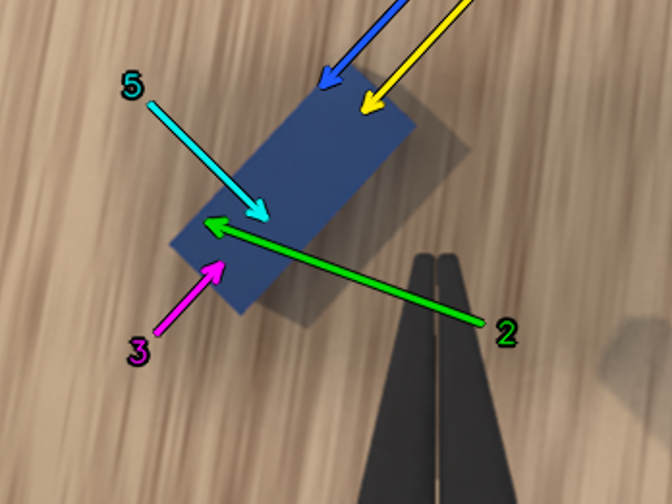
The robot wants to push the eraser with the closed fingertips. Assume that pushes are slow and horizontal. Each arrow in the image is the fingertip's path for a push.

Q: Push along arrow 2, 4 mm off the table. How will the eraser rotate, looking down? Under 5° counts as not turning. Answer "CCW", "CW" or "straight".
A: CW

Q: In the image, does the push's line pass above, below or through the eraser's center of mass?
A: Below it

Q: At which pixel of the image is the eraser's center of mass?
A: [297, 182]

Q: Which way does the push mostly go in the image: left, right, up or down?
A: left

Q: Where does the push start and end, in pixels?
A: From [481, 323] to [208, 222]
